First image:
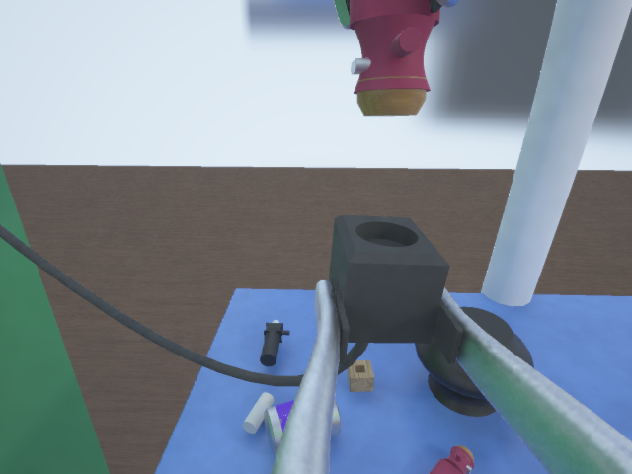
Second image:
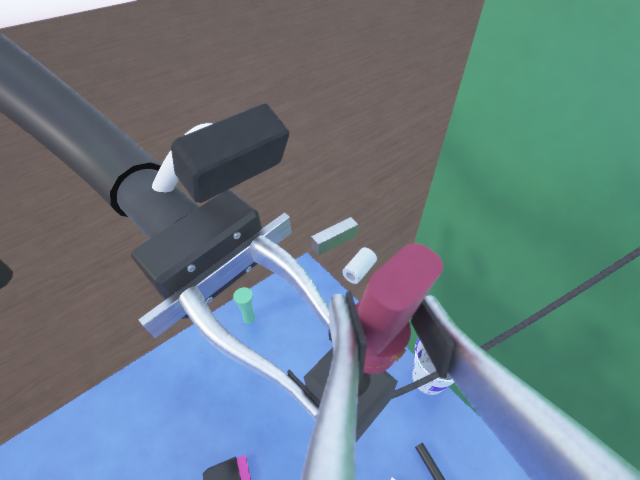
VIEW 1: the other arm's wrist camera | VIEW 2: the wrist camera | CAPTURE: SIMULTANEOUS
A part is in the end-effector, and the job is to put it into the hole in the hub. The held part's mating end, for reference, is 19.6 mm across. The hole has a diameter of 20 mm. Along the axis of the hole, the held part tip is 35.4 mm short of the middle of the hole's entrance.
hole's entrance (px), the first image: (386, 233)
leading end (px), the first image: (390, 115)
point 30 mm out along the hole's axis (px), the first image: (401, 137)
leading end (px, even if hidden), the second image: (366, 350)
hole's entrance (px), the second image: (349, 376)
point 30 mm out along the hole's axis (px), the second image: (350, 351)
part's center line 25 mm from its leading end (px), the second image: (380, 323)
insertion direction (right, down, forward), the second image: [0.05, 0.63, 0.78]
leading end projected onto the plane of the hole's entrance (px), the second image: (362, 380)
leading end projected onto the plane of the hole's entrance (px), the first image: (374, 226)

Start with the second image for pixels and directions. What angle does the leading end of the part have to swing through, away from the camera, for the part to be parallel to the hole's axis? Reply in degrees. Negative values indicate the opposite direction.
-1

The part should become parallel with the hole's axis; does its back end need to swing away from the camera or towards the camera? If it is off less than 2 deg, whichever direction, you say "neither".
neither

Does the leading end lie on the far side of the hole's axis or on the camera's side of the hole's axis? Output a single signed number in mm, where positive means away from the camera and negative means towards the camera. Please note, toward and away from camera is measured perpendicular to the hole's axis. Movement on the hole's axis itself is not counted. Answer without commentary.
-1

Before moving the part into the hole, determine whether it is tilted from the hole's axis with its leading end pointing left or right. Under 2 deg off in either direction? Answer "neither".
left

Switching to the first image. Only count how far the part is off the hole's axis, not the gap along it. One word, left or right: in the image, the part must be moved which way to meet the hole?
right

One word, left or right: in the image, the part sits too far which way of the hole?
left

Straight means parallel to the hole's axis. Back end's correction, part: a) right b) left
a
